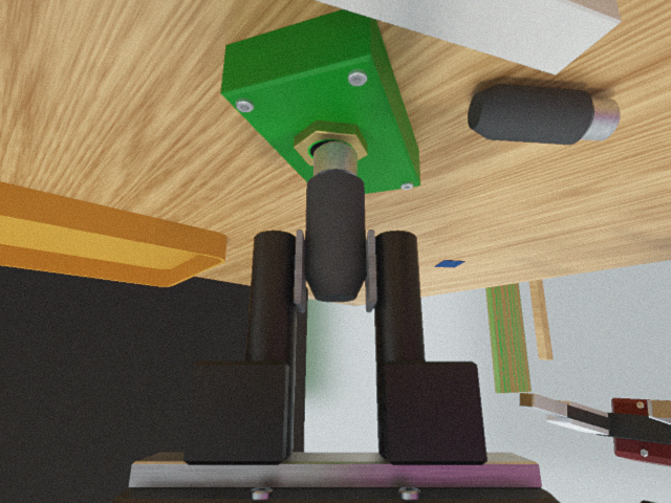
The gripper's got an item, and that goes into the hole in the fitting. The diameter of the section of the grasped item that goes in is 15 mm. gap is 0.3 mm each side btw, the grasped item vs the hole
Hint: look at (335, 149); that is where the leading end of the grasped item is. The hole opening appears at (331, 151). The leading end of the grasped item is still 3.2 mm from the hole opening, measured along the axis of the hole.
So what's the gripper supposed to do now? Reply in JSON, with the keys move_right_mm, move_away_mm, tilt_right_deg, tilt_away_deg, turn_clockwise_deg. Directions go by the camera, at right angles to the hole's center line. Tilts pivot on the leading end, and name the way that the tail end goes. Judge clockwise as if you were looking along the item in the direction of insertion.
{"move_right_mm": -1.6, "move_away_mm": 6.8, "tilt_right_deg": -1, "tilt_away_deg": 2, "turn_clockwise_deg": 0}

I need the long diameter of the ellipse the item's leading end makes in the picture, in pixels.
30 px

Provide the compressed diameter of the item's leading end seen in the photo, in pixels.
17 px

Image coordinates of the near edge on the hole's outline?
(331, 140)

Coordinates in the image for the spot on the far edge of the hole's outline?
(331, 162)

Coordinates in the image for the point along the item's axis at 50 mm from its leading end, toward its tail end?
(335, 291)

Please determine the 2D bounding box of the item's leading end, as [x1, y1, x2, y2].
[320, 141, 350, 157]

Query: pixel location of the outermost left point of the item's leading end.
(320, 149)

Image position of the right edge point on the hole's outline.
(352, 152)

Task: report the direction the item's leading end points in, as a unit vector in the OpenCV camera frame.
[0.00, -0.95, 0.31]

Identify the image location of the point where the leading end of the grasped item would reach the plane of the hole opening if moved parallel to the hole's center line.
(335, 141)

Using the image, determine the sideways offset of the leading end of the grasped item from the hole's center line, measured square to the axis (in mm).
7.0 mm
